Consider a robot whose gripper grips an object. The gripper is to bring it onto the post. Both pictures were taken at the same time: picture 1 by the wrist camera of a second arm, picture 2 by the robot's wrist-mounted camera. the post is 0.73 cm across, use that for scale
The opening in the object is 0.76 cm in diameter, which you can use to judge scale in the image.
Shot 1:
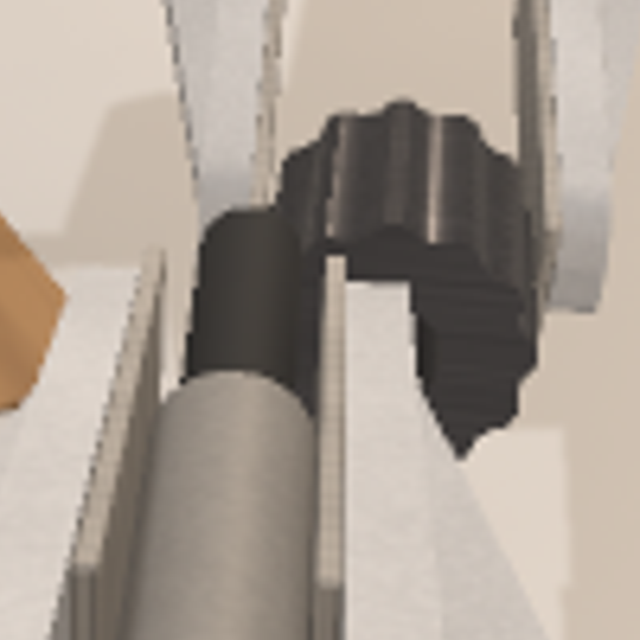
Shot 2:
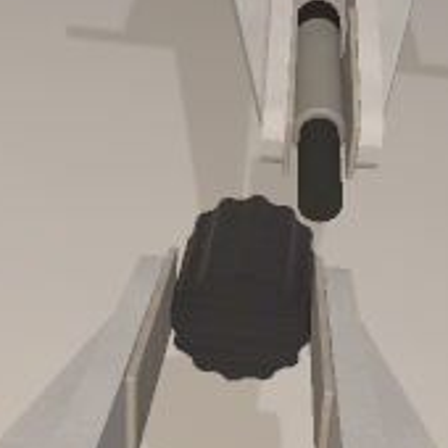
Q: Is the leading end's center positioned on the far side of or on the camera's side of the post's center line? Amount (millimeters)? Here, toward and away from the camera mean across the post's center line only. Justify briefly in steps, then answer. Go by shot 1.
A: Shot 1: leading end at [390, 353], post at [251, 252]
Shot 2: leading end at [251, 249], post at [320, 203]
Let g be the gap along the axis, d the offset away from shot 1's camera, and s the offset to the right in shot 1
s ≈ 10.1 mm
In shot 1 it looks -6.3 mm out along the axis: 0.49 g - 0.87 d + 0.06 s = -6.3
In shot 2 it looks 7.3 mm out along the axis: 0.54 g + 0.84 d - 0.12 s = 7.3
Solving: g = 1.8 mm, d = 9.0 mm
Final answer: Far side, 9.0 mm

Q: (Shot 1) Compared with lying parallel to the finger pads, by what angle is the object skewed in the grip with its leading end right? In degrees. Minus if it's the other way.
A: -2

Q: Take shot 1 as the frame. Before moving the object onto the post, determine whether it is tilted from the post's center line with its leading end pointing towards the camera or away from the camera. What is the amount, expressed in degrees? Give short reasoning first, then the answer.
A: Leading end at [390, 353]
20 mm back along its center line: [399, 221]
If it were straight, that would be at [388, 222]
The difference has a component of 1.0 px towards the camera
At about 11.02 px/mm, that's 1.0 / 11.02 = 0.1 mm
Its back end leans asin(0.1 / 20) = 0° that way
Final answer: 0°

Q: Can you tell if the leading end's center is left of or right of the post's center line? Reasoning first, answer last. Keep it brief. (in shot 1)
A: Leading end at [390, 353], post at [251, 252]
Gap along the axis ≈ 1.8 mm
Pushed straight on, it lands at [390, 367]
Its miss has a component of 144.0 px right
Scale that way ≈ 14.2 px/mm
Offset = 144.0 / 14.2 = 10.1 mm
Final answer: Right
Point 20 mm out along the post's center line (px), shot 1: [263, 126]
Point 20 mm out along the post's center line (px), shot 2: [321, 279]
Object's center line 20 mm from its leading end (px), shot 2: [238, 327]
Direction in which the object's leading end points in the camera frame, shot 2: [0.15, -0.58, 0.80]
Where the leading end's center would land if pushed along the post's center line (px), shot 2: [252, 243]
